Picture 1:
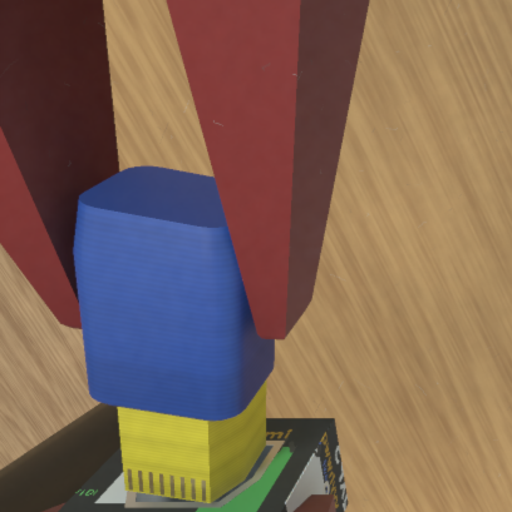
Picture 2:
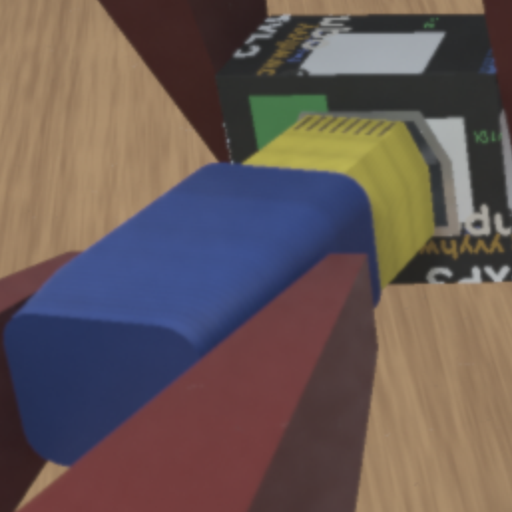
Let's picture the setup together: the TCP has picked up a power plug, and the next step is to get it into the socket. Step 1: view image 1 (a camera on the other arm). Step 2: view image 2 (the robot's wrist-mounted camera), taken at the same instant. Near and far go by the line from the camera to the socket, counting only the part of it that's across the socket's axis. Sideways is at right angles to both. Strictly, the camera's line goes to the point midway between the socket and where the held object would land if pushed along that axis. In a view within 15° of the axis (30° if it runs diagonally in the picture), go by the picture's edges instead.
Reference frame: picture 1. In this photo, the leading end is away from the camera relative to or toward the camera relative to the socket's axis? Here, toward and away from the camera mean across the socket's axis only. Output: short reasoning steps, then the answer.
Picture 1: leading end at (190, 466), socket at (200, 472)
Picture 2: leading end at (362, 172), socket at (369, 175)
Let g be the gap along the axis, d the offset away from picture 1's camera, and s the offset to the right in picture 1
s ≈ -0.9 mm
In picture 1 it looks 1.1 mm out along the axis: 0.85 g + 0.52 d = 1.1
In picture 2 it looks -0.8 mm across the axis (right is positive): 0.89 d - 0.46 s = -0.8
Solving: g = 2.1 mm, d = -1.4 mm
Answer: toward

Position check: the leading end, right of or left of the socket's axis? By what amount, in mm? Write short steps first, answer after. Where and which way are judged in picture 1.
Leading end at (190, 466), socket at (200, 472)
Gap along the axis ≈ 2.1 mm
Pushed straight in, it lands at (194, 479)
Its miss has a component of 7.4 px left
Scale that way ≈ 8.15 px/mm
Offset = 7.4 / 8.15 = 0.9 mm
Answer: 0.9 mm left

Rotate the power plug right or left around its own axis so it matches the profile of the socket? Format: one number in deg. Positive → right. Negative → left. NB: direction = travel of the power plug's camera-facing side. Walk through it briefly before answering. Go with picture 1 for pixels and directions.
Across its leading end, its midline runs from (133, 457) to (248, 475)
Matched to the socket, that would run from (133, 457) to (248, 475)
So it's rolled about 0°
Answer: 0

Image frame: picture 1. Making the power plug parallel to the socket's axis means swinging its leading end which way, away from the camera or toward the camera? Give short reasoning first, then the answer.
If it were straight, the power plug would be seen about 59° from end-on
It's seen about 51° from end-on
Its tail end leans 59 - 51 = 8° toward the camera, so its leading end points away from the camera
Answer: toward

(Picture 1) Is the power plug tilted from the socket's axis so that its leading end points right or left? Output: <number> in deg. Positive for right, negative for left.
-8

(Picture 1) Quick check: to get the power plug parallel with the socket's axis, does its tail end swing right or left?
left
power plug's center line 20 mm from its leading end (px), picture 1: (185, 342)
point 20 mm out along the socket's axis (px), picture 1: (168, 344)
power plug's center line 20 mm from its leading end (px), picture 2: (256, 267)
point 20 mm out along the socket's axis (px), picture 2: (308, 280)
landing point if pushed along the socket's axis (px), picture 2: (368, 163)

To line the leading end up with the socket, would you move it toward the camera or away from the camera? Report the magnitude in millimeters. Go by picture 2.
1.4 mm away

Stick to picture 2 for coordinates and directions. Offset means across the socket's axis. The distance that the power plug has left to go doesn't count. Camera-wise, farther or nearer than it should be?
Nearer
